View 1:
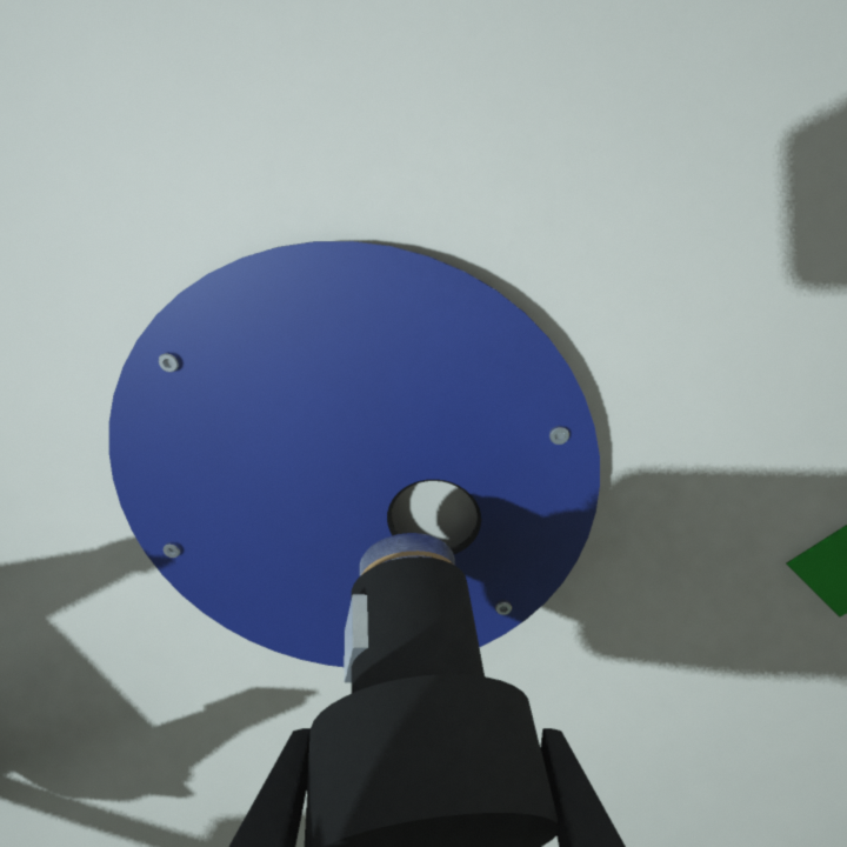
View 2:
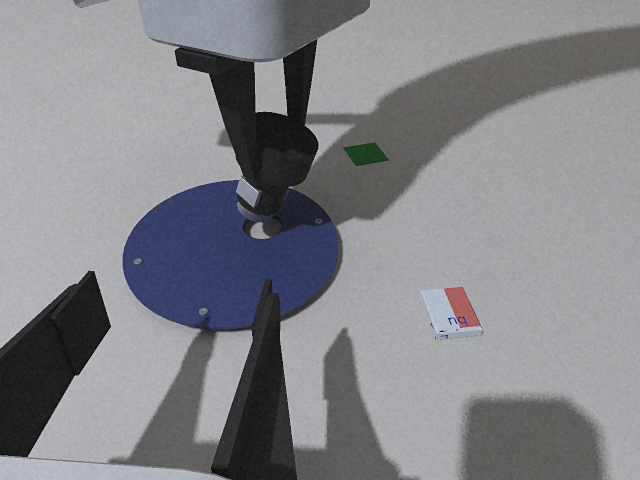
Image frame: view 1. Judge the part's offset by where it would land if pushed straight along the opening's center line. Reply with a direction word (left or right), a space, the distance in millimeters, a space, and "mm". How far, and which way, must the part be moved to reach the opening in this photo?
right 5 mm

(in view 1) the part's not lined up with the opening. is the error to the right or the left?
to the left

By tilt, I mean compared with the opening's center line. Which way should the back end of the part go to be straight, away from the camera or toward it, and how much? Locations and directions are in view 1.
Toward the camera, 16 degrees.

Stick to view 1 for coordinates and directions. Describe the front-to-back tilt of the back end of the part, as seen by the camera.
Leaning away from the camera

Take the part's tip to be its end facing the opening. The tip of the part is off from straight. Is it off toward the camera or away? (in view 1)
toward

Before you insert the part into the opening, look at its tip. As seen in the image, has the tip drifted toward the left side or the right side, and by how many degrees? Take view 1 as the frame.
The left side, 10 degrees

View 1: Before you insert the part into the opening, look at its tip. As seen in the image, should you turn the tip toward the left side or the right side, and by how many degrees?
The right side, 10 degrees

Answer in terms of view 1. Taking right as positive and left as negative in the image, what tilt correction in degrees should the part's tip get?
10°
